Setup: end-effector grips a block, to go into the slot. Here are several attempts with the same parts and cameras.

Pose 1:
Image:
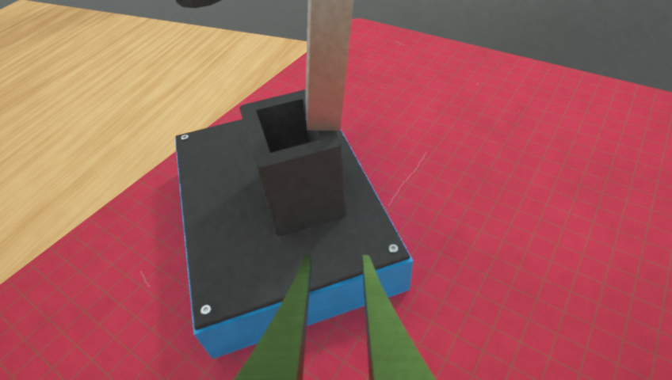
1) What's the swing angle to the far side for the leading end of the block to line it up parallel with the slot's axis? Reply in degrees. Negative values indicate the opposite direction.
+2
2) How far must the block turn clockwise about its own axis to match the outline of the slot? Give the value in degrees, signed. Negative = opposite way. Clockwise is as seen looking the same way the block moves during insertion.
-14
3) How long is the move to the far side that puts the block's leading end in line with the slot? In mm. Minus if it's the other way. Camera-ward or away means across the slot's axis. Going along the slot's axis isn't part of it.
-0.2
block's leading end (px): (322, 116)
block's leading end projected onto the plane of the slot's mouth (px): (322, 118)

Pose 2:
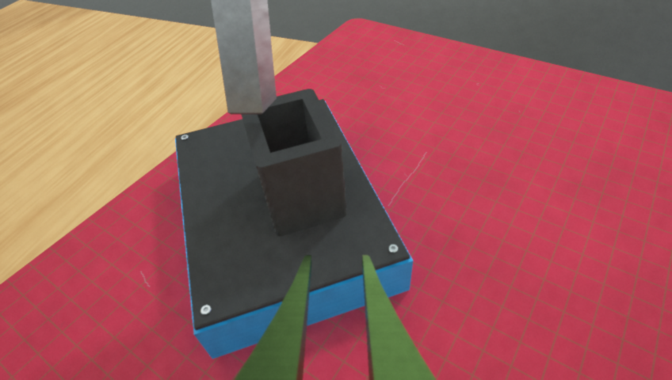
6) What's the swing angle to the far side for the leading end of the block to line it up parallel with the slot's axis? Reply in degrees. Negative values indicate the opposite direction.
+20
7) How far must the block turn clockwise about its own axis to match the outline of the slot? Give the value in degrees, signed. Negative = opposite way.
-23
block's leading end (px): (253, 107)
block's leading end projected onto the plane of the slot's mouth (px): (259, 129)
